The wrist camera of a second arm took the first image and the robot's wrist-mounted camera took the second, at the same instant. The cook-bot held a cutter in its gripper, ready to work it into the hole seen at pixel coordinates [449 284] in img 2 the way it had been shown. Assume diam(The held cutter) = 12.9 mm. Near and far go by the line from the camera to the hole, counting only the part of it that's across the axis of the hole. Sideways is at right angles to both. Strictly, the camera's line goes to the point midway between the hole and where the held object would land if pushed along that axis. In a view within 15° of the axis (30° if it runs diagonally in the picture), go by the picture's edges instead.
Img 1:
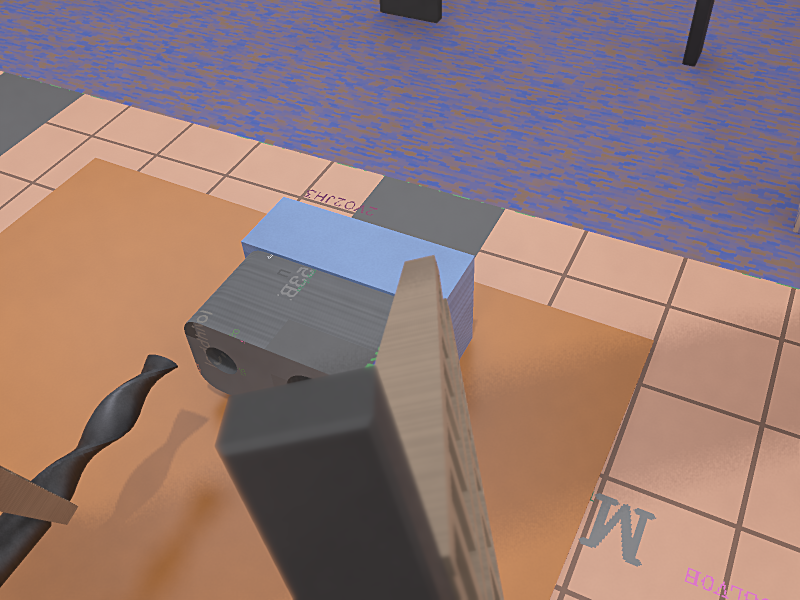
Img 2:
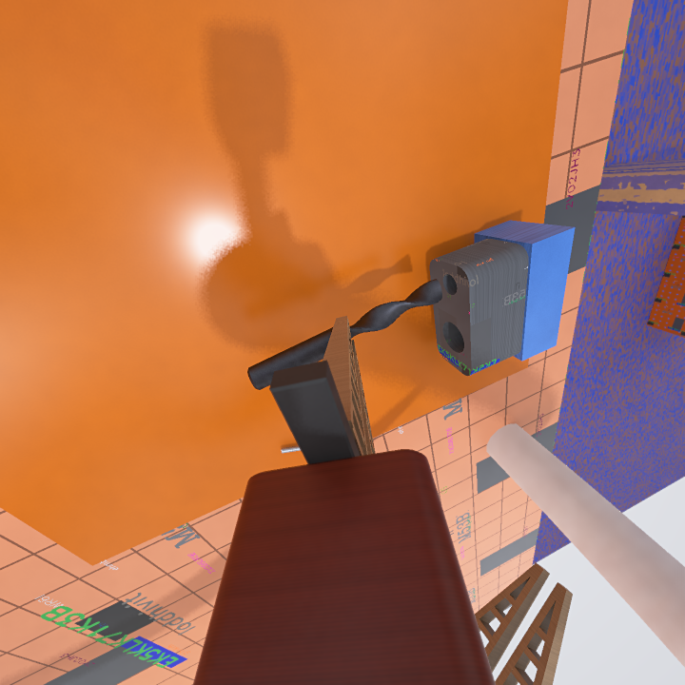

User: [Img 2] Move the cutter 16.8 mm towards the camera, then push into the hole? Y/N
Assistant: No. That move goes the wrong way. Swing the cutter's back end 4 deg up in the image, pivoting on its leading end. Shift the cutter 16.8 mm away from the camera. Then slide it straight in.
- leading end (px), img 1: [162, 361]
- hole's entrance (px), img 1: [221, 360]
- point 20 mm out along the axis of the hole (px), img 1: [187, 401]
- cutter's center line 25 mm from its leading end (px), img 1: [115, 416]
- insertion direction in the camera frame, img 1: [0.46, -0.66, 0.60]
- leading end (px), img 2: [438, 289]
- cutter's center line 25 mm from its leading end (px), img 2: [399, 308]
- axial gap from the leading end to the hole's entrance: 17.4 mm
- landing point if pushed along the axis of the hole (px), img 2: [465, 278]
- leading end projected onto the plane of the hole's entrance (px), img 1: [194, 326]
